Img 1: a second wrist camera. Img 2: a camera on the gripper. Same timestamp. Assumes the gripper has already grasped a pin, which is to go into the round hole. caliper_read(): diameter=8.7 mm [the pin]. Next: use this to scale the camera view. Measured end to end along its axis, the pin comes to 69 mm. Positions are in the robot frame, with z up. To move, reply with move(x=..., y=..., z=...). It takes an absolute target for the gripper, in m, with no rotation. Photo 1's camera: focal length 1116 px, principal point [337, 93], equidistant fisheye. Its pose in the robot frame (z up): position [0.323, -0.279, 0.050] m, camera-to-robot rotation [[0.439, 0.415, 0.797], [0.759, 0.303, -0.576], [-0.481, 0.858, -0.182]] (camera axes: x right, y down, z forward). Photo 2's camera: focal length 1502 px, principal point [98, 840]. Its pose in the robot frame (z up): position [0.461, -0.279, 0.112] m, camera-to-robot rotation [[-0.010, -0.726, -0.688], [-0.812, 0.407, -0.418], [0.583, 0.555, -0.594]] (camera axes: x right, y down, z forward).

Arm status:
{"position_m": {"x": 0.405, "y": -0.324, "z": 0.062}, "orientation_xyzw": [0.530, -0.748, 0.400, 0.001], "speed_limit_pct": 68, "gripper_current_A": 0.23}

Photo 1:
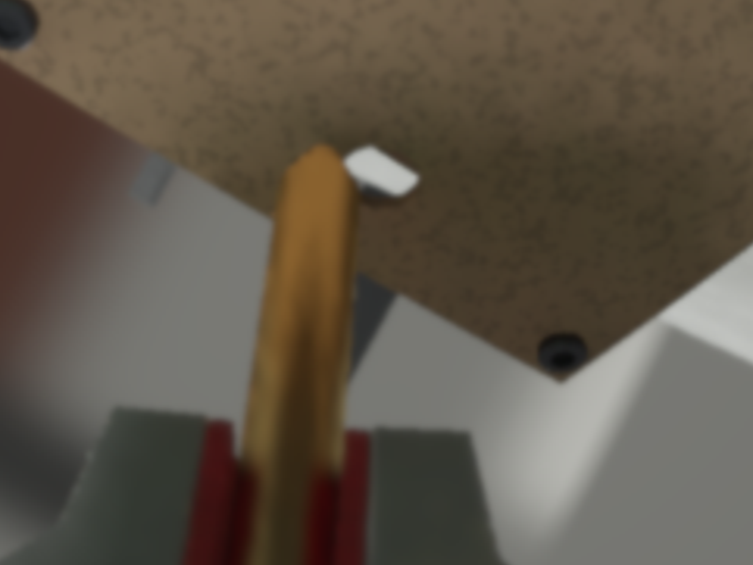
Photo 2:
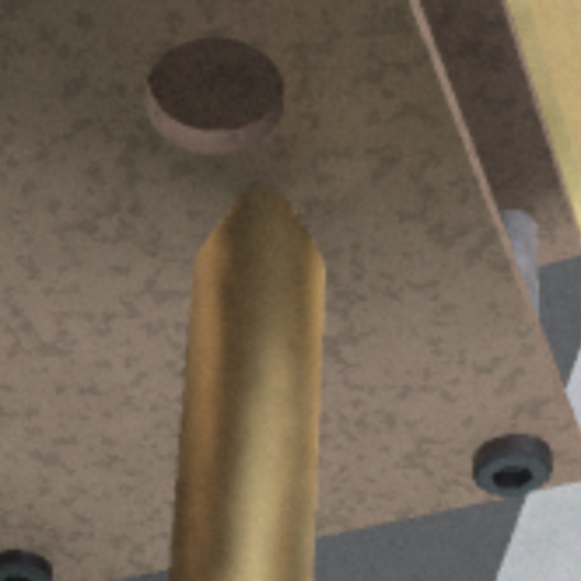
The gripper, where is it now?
{"x": 0.405, "y": -0.324, "z": 0.062}
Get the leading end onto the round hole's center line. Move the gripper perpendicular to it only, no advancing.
move(x=0.411, y=-0.319, z=0.062)
